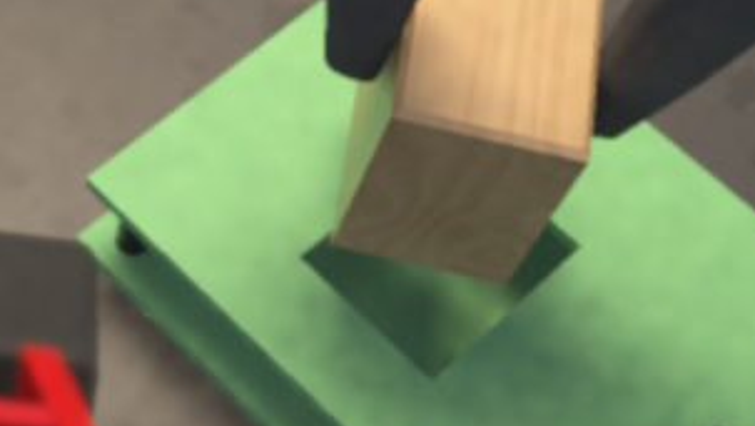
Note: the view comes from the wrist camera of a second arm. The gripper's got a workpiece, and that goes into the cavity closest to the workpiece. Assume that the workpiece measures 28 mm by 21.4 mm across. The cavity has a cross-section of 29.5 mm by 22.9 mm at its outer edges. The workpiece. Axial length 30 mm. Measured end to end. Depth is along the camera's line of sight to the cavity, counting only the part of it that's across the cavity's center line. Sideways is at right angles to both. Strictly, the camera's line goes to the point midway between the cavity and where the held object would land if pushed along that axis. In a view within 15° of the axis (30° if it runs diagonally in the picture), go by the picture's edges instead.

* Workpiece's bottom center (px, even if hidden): (427, 173)
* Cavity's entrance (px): (441, 251)
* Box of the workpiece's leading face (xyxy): [336, 72, 514, 280]
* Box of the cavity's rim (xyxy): [298, 131, 582, 381]
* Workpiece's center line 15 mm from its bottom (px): (464, 106)
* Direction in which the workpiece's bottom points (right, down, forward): [-0.06, 0.47, 0.88]
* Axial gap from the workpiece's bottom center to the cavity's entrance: 10 mm
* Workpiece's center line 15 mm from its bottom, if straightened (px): (462, 107)
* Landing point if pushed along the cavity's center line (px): (407, 211)

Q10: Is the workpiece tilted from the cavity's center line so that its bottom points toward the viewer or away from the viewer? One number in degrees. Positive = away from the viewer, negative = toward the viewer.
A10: -0.8

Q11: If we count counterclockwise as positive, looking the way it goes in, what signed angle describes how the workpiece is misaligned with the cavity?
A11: 35.0°

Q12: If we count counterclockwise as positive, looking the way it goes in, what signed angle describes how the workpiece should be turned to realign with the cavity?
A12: -35.0°

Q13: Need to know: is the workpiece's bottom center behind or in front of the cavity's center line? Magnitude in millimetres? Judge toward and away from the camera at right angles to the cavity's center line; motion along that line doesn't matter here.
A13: 3 mm behind

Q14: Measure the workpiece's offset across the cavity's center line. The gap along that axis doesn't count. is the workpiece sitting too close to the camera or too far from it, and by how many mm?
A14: too far from the camera, 3 mm

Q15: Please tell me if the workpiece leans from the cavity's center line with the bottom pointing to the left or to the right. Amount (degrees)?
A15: 0.3 degrees left

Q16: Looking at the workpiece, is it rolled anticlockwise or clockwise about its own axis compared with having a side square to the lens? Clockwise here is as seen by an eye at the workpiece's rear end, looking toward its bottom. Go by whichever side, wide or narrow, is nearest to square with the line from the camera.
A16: Anticlockwise
